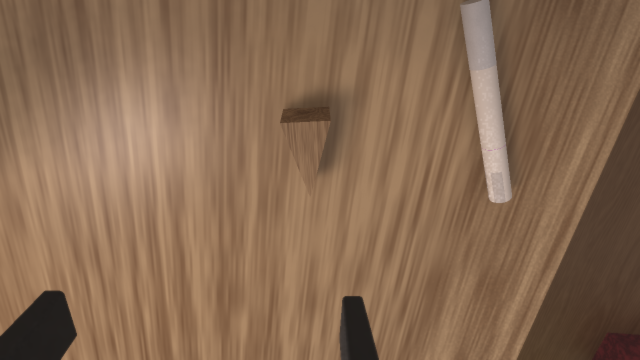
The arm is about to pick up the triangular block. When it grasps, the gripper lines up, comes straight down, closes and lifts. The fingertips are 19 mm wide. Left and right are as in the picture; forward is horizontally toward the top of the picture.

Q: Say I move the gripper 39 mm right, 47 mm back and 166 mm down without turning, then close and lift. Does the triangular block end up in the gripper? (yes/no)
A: no

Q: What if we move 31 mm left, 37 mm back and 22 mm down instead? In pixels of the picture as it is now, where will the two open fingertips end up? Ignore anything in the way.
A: [47, 344] and [259, 348]

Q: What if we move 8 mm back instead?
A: [78, 334] and [340, 338]

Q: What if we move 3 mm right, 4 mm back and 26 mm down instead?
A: [118, 272] and [343, 277]

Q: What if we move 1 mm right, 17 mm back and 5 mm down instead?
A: [96, 339] and [341, 343]

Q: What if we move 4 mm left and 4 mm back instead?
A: [62, 324] and [328, 328]
